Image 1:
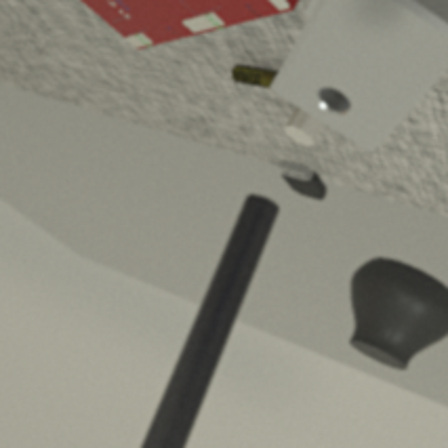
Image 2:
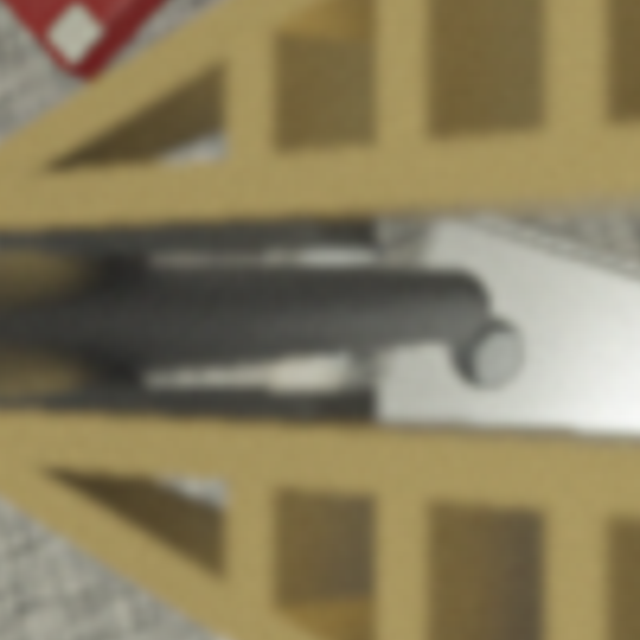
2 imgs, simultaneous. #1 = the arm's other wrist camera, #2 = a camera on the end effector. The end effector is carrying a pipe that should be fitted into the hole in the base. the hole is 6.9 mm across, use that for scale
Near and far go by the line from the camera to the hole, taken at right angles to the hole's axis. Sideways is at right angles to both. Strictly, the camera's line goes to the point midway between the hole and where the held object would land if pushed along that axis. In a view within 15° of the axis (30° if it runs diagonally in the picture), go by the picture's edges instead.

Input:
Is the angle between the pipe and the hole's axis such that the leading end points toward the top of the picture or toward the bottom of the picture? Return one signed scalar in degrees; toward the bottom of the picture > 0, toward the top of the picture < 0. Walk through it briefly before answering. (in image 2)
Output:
Leading end at (454, 304)
50 mm back along its center line: (296, 311)
If it were straight, that would be at (363, 245)
The difference has a component of 63.9 px toward the bottom of the picture
At about 15.18 px/mm, that's 63.9 / 15.18 = 4.2 mm
Its tail end leans asin(4.2 / 50) = 5° that way, so its leading end points toward the top of the picture
Answer: -5
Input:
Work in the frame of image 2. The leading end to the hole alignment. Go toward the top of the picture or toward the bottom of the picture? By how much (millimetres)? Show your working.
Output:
Leading end at (454, 304), hole at (485, 351)
Gap along the axis ≈ 27.7 mm
Pushed straight in, it lands at (487, 326)
Its miss has a component of 24.7 px toward the top of the picture
Scale that way ≈ 10.26 px/mm
Offset = 24.7 / 10.26 = 2.4 mm
Answer: Down, 2.4 mm
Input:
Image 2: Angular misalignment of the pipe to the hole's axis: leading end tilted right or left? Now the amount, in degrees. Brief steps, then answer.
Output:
Leading end at (454, 304)
50 mm back along its center line: (296, 311)
If it were straight, that would be at (363, 245)
The difference has a component of 68.2 px left
At about 15.12 px/mm, that's 68.2 / 15.12 = 4.5 mm
Its tail end leans asin(4.5 / 50) = 5° that way, so its leading end points right
Answer: Right, 5°
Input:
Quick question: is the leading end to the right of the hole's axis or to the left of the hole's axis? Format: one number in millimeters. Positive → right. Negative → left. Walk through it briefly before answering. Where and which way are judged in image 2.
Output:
Leading end at (454, 304), hole at (485, 351)
Gap along the axis ≈ 27.7 mm
Pushed straight in, it lands at (487, 326)
Its miss has a component of 2.7 px right
Scale that way ≈ 10.39 px/mm
Offset = 2.7 / 10.39 = 0.3 mm
Answer: 0.3
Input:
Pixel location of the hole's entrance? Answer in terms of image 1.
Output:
(333, 101)
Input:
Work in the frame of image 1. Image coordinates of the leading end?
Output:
(262, 203)
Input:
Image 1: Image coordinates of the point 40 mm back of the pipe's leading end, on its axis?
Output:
(176, 414)
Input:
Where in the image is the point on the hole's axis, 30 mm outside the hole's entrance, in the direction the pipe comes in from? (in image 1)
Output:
(269, 219)
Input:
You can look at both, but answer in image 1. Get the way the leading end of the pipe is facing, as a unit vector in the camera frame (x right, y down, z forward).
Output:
[0.28, -0.87, 0.41]
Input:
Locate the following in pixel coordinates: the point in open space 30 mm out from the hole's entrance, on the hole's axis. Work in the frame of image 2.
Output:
(447, 330)
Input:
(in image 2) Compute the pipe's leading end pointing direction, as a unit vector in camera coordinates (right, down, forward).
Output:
[0.36, -0.02, 0.93]
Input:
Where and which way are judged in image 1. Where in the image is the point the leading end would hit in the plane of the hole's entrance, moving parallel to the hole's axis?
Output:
(322, 96)
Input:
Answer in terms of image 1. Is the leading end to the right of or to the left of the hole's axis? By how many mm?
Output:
Left, 2.4 mm
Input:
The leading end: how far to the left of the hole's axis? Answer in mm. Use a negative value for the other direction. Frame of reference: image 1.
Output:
2.4
